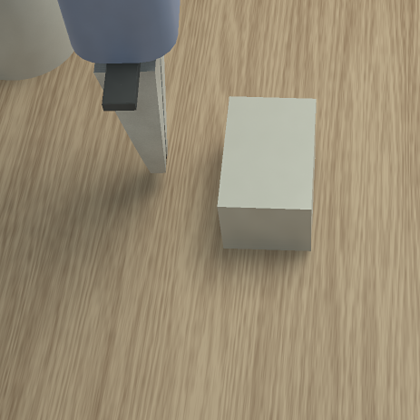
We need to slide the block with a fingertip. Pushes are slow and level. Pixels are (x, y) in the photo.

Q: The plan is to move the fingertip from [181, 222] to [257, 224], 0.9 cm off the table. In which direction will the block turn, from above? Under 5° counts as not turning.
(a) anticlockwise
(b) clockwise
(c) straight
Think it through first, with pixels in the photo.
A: In the photo, it goes mostly right.
The center of mass is at [269, 173]. Projected to the push's height, it's at [270, 186].
The push's line passes below the center of mass.
Pushing right, below the center of mass, turns it counterclockwise.
Answer: a
